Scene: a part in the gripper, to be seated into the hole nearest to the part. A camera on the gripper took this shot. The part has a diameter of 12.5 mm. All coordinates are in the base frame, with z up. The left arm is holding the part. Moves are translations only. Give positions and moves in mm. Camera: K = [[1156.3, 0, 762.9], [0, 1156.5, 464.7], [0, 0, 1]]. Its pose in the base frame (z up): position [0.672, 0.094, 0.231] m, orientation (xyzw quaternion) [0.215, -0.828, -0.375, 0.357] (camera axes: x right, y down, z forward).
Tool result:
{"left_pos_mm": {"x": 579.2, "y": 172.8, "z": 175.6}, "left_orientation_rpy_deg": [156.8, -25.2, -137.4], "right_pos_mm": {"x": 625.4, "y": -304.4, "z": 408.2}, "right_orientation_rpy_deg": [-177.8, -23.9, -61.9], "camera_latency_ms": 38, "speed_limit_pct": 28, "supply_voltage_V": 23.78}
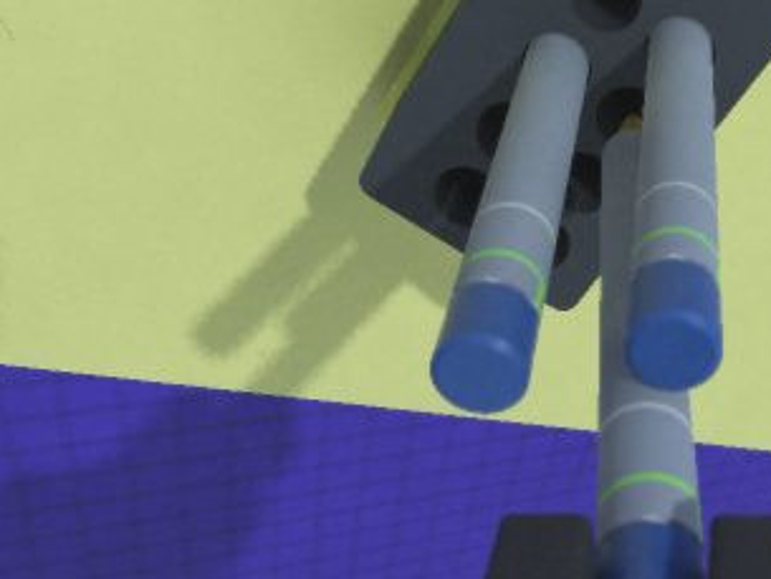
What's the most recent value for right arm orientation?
[-177.8, -23.9, -61.9]
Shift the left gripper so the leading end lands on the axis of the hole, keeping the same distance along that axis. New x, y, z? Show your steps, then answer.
Now at {"x": 579.2, "y": 172.8, "z": 175.6}
Move by {"x": -0.2, "y": 1.6, "z": 0.1}
x: 579.2 - 0.2 = 579.0
y: 172.8 + 1.6 = 174.4
z: 175.6 + 0.1 = 175.7
=> {"x": 579.0, "y": 174.4, "z": 175.7}
